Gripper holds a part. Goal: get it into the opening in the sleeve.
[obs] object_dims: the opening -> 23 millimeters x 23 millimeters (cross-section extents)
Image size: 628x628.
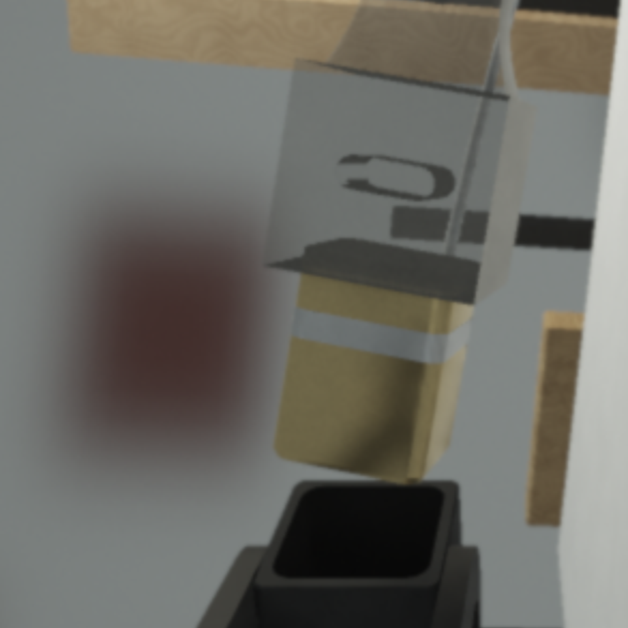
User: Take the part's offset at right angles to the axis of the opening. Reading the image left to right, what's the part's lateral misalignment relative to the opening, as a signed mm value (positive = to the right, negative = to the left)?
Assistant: +1.2 mm
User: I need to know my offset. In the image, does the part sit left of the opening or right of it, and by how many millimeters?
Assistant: Right of it, 1.2 mm
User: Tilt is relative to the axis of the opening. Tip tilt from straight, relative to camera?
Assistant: 14.2° toward the camera.
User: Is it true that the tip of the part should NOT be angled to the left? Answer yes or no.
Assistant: yes
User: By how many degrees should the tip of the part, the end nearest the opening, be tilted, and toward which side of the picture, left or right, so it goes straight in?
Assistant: 13.7° to the right
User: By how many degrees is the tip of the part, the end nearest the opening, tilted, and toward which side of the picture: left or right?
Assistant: 13.7° to the left
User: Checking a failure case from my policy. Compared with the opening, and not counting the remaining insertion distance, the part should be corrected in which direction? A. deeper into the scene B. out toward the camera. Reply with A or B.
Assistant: A
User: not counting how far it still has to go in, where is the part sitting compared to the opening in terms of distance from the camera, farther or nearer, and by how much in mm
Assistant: nearer, 1.7 mm
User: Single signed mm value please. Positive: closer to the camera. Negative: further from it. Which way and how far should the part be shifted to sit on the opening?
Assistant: -1.7
